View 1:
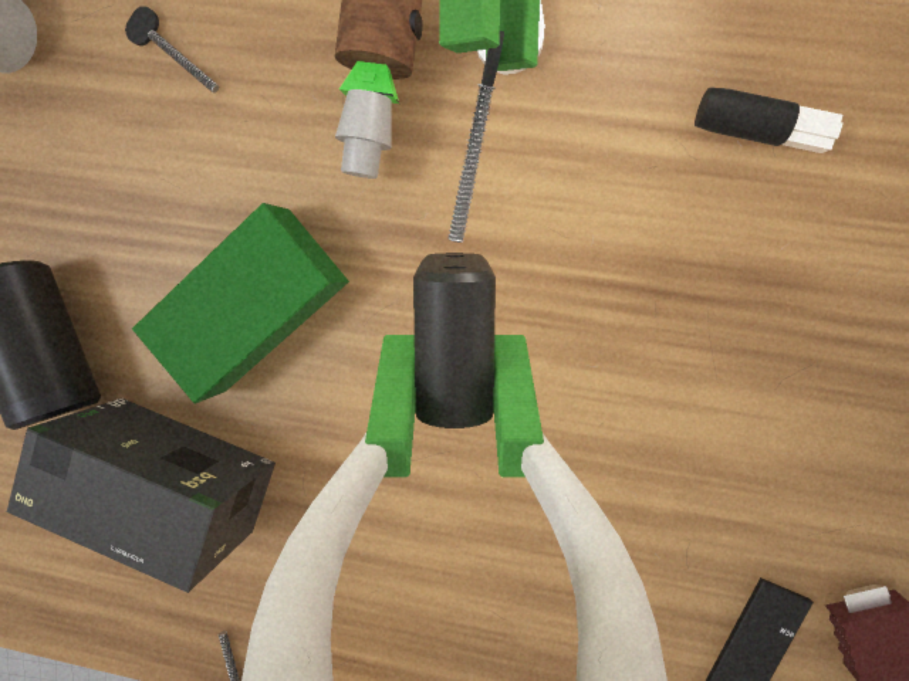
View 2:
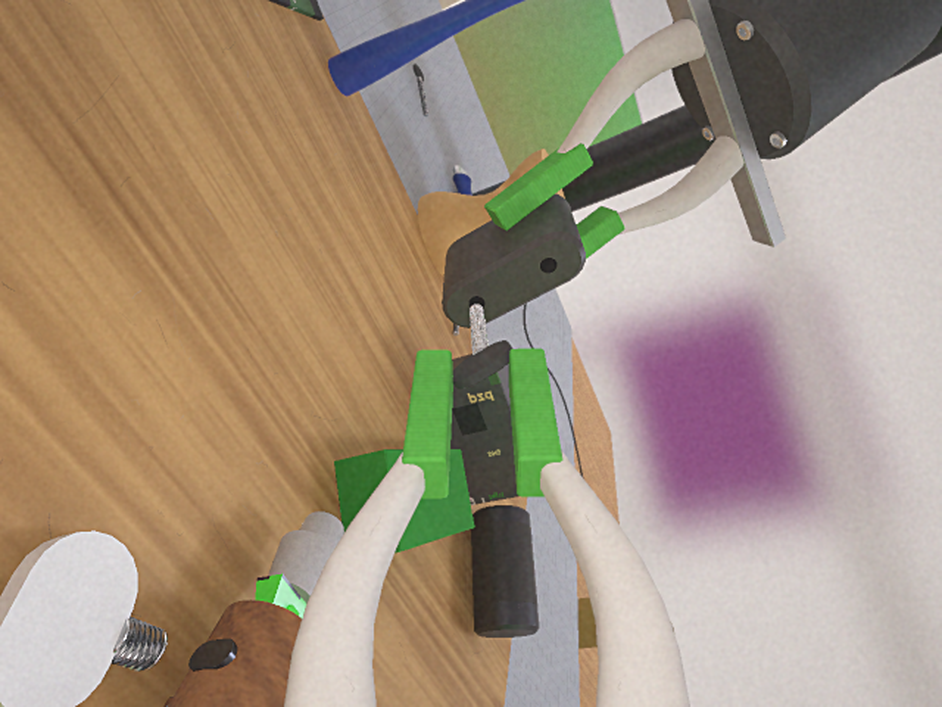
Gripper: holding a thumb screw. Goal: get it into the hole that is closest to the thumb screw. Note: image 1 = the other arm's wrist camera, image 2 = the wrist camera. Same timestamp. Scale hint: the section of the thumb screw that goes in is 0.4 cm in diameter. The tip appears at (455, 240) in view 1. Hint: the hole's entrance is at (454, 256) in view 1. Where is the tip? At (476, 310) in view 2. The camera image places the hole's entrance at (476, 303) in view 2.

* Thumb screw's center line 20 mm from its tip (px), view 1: (472, 154)
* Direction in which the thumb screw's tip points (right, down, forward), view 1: [-0.20, 0.90, 0.39]
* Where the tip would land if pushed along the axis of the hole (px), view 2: (476, 303)
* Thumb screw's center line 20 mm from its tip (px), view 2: (478, 334)
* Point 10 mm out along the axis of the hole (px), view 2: (476, 322)
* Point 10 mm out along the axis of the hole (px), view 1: (454, 213)
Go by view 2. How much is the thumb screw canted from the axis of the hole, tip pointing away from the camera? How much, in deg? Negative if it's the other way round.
14
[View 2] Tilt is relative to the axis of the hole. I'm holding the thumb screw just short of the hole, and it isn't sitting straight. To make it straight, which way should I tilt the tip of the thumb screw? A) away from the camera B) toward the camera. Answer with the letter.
B
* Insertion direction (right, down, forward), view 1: [0.00, 0.97, 0.24]
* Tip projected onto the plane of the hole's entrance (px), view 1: (455, 256)
